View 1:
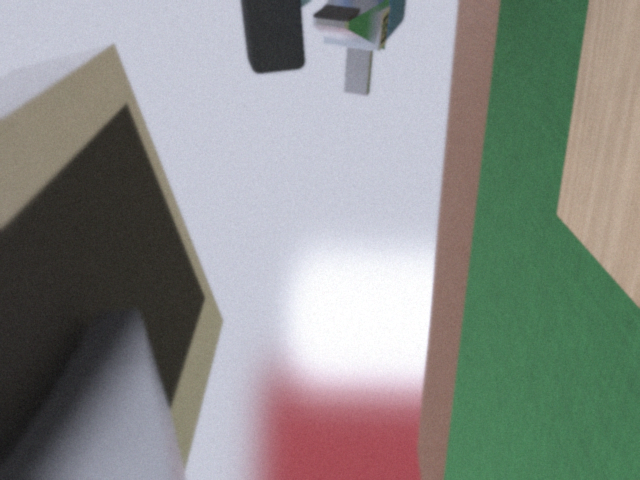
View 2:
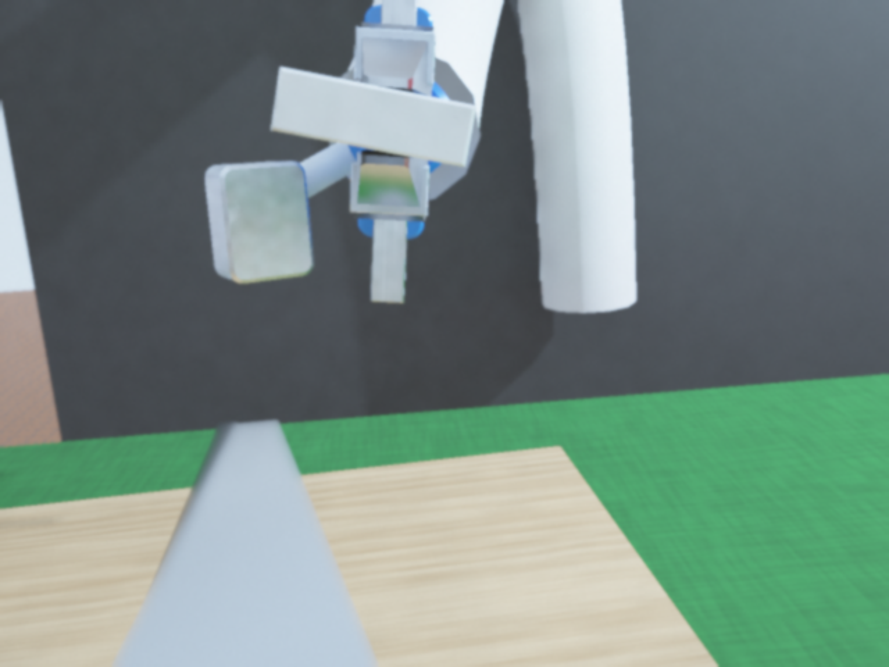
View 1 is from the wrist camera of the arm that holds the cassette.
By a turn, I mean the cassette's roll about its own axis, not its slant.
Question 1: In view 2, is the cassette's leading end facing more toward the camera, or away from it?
Toward
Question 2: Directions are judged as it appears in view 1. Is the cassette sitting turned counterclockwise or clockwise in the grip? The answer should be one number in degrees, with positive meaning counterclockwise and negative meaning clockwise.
7
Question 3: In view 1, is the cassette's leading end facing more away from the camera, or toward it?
Away
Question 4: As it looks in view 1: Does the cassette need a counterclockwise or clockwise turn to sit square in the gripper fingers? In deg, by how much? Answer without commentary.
Clockwise, 7°
